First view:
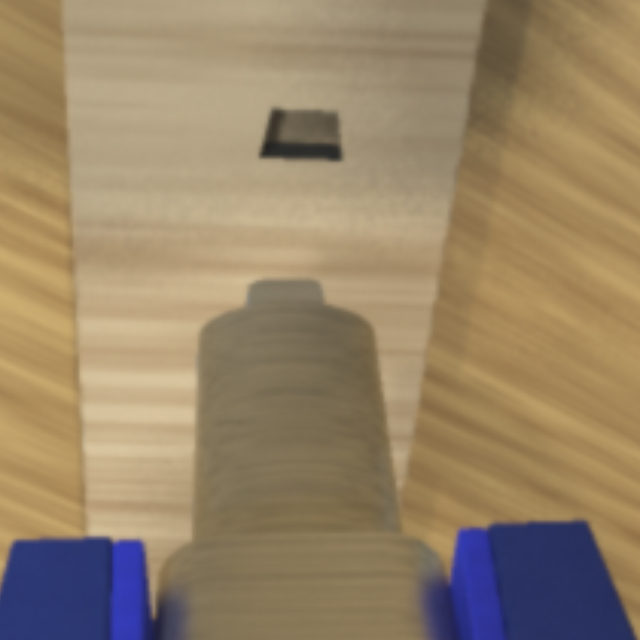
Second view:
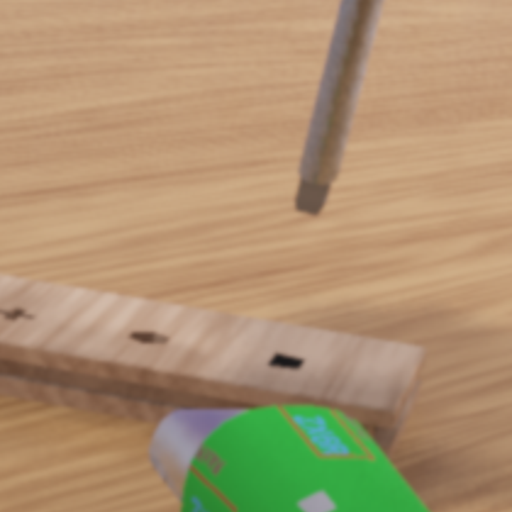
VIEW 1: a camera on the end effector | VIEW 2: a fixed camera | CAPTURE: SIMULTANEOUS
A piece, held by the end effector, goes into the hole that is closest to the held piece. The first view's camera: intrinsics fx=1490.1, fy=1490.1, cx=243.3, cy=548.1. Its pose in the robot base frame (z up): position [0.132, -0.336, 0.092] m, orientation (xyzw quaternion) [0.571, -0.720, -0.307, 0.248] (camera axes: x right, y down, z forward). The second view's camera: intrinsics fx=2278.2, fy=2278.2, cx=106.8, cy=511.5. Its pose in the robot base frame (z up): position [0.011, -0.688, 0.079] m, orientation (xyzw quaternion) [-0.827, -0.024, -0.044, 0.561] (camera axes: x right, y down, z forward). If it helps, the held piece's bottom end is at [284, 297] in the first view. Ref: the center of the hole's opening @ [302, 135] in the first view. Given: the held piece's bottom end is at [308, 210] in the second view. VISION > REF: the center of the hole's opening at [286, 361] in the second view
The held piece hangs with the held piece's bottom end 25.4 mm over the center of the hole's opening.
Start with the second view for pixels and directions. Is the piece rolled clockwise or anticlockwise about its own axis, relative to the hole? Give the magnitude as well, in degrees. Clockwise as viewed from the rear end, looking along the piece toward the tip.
4 degrees anticlockwise
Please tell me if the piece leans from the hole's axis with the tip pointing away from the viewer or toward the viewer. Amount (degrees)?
1 degree away
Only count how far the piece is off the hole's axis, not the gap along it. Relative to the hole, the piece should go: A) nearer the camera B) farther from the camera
A
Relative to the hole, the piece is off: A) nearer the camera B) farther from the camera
B
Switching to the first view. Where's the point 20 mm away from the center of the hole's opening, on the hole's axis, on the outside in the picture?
[310, 258]
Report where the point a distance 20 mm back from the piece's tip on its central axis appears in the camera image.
[291, 436]
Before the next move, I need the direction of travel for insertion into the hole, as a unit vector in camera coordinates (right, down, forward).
[-0.01, -0.73, 0.69]
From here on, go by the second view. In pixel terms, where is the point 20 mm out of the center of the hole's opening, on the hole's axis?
[302, 246]
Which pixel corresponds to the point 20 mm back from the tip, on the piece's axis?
[338, 92]
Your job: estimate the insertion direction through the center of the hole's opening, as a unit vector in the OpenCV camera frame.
[-0.10, 0.92, 0.37]
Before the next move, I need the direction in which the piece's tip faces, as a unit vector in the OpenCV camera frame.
[-0.21, 0.90, 0.38]
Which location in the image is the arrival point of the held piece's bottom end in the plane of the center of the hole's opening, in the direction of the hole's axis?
[288, 357]
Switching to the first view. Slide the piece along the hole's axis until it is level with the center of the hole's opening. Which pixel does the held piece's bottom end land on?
[277, 135]
